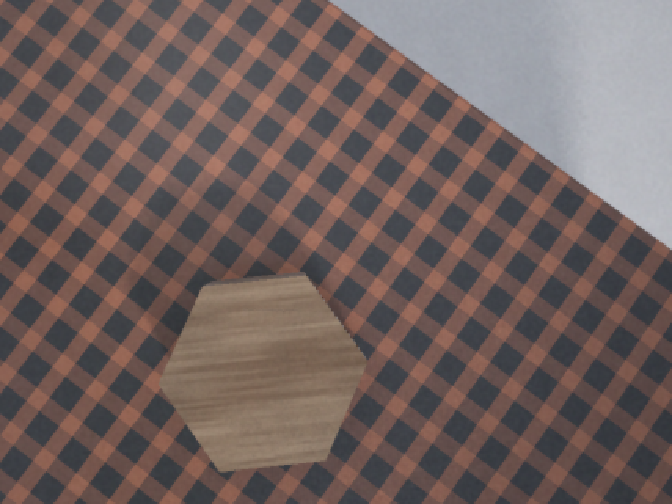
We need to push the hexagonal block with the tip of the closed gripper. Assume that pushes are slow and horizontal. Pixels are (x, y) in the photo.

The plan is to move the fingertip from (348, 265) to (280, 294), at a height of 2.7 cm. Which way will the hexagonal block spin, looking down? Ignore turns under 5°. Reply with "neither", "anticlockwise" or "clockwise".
anticlockwise
